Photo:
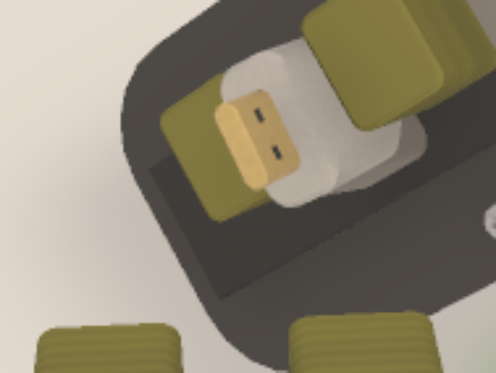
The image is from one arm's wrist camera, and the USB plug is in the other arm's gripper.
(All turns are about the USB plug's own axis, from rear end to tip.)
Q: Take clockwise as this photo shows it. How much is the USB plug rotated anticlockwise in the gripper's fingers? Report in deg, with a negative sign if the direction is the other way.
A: -5
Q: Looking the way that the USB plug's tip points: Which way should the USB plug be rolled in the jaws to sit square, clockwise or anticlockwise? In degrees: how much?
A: 5° clockwise
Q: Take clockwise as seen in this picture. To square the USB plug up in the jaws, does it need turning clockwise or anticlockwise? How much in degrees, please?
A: 5° anticlockwise
